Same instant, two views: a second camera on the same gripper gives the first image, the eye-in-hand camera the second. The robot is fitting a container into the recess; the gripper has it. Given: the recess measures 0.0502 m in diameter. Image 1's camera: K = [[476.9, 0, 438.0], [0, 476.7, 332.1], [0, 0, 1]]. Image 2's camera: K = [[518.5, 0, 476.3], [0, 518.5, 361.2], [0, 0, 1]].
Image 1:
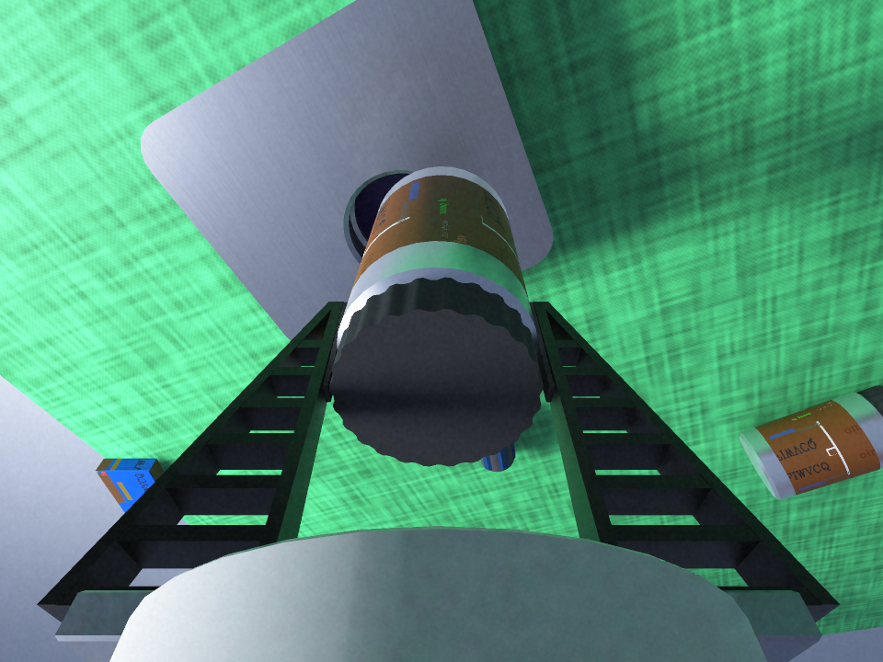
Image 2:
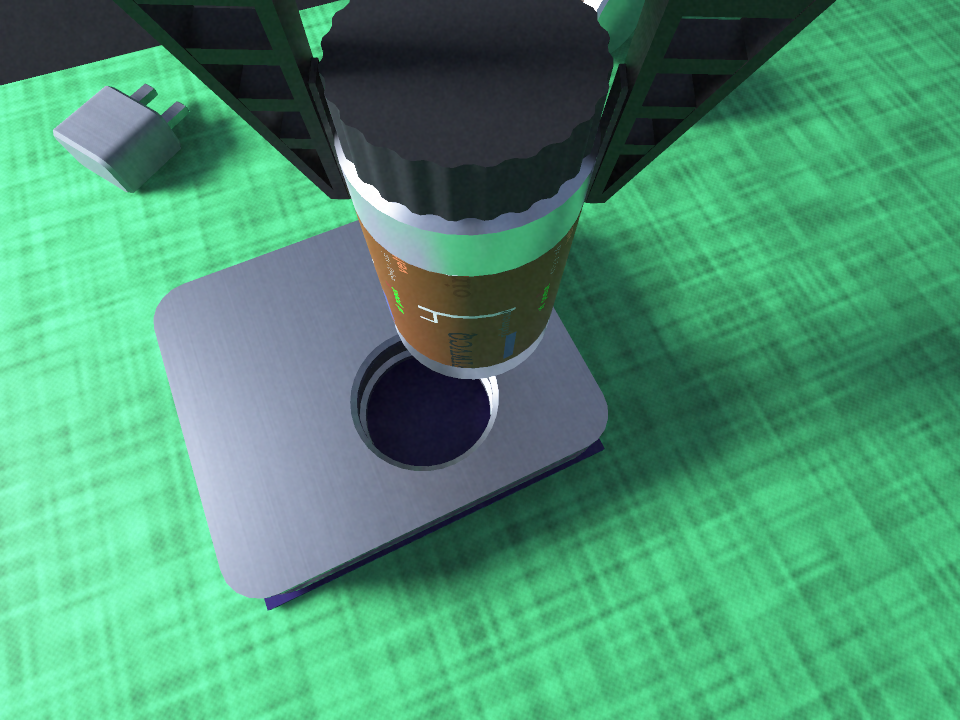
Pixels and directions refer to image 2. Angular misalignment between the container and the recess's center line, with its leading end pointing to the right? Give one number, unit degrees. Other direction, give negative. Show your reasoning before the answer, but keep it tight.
Leading end at [471, 308]
50 mm back along its center line: [469, 204]
If it were straight, that would be at [473, 206]
The difference has a component of 3.9 px to the left
At about 4.55 px/mm, that's 3.9 / 4.55 = 0.9 mm
Its rear end leans asin(0.9 / 50) = 1° that way, so its leading end points to the right
So: 1
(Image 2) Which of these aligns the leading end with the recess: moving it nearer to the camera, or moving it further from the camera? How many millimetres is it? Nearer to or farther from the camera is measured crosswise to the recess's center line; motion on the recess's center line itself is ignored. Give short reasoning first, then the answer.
Image 2: leading end at [471, 308], recess at [424, 396]
Image 1: leading end at [442, 231], recess at [404, 231]
Let g be the gap along the axis, d the offset away from image 2's camera, and s the offset to the right in image 2
s ≈ 18.5 mm
In image 2 it looks 22.5 mm out along the axis: 0.3 g + 0.94 d - 0.16 s = 22.5
In image 1 it looks -1.9 mm out along the axis: 0.42 g - 0.87 d - 0.26 s = -1.9
Solving: g = 37.9 mm, d = 15.0 mm
So: Nearer, 15.0 mm
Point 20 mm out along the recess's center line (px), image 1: [401, 251]
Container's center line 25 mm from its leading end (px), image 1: [440, 264]
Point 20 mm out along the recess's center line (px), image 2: [420, 379]
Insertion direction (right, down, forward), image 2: [-0.02, 0.35, 0.94]
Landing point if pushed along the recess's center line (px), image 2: [470, 353]
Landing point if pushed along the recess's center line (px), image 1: [441, 193]
